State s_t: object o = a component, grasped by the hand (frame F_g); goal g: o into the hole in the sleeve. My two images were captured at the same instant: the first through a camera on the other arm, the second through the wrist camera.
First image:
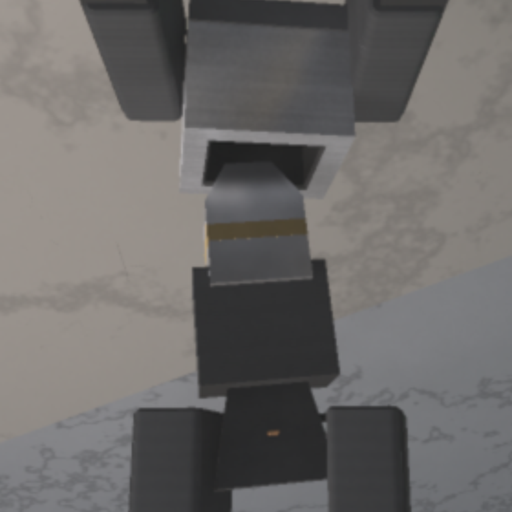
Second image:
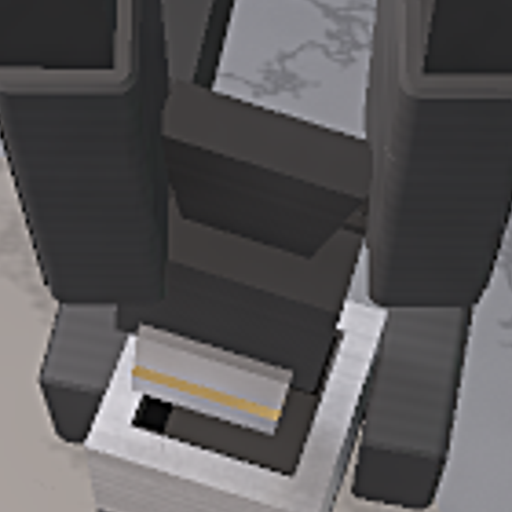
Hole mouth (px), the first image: (260, 166)
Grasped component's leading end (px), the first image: (246, 171)
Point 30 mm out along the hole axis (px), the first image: (261, 351)
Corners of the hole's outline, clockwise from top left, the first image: (211, 141), (322, 147), (303, 189), (205, 184)
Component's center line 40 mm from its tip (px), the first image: (270, 423)
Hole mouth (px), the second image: (239, 377)
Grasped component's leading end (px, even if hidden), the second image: (216, 378)
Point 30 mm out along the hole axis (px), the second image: (243, 238)
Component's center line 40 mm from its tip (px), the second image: (258, 190)
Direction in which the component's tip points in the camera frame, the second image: [-0.15, 0.39, 0.91]
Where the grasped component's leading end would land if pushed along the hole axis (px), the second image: (216, 380)
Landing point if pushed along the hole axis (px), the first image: (246, 169)
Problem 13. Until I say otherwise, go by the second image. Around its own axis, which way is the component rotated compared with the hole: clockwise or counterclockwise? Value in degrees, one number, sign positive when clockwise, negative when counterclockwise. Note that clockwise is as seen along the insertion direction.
-2
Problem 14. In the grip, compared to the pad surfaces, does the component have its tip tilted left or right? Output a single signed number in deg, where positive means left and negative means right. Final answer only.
6
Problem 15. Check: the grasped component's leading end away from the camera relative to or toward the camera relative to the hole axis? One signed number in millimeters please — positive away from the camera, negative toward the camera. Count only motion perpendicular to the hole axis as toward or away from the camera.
-0.3
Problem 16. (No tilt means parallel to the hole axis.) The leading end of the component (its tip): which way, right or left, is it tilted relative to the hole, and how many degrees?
Left, 5°
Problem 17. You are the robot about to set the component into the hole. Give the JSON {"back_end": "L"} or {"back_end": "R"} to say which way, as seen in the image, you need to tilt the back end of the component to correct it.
{"back_end": "L"}
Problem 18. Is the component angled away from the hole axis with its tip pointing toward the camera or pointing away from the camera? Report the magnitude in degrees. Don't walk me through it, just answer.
Away, 1°
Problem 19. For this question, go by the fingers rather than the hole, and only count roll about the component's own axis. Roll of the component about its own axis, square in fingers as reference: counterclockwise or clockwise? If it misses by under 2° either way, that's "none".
Clockwise
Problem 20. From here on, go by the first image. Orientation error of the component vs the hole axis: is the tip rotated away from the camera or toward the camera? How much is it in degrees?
0°
